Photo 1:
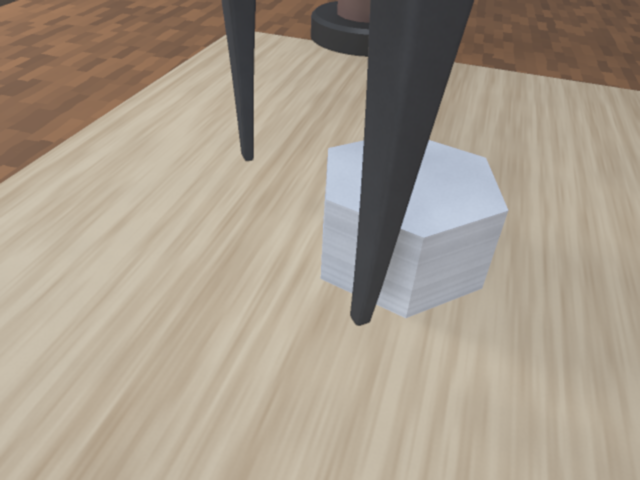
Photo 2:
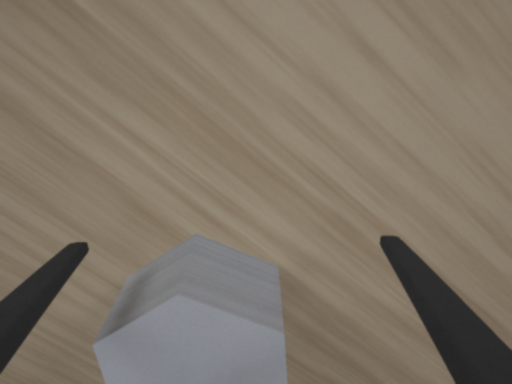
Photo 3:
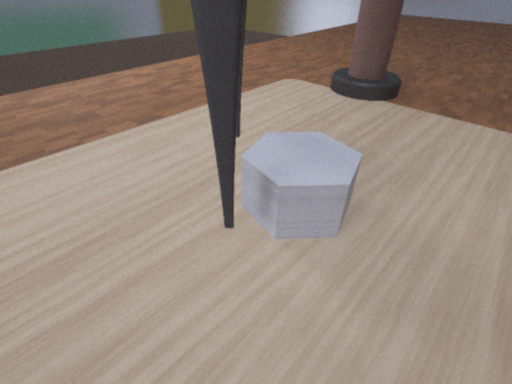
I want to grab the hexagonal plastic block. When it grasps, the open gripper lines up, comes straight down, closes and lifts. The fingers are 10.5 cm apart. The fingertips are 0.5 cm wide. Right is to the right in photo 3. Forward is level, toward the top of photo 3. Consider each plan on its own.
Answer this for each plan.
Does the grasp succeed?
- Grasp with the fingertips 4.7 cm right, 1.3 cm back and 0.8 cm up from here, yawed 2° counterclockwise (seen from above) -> Yes.
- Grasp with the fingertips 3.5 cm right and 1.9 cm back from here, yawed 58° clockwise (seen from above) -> Yes.
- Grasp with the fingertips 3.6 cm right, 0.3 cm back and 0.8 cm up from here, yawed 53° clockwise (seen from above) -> Yes.
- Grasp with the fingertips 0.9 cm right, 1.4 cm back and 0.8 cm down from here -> No.
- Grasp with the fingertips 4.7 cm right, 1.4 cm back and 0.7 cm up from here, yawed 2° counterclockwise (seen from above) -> Yes.
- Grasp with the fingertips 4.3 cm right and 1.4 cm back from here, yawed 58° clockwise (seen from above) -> Yes.
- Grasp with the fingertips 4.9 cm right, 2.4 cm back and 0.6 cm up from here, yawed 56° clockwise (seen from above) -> Yes.
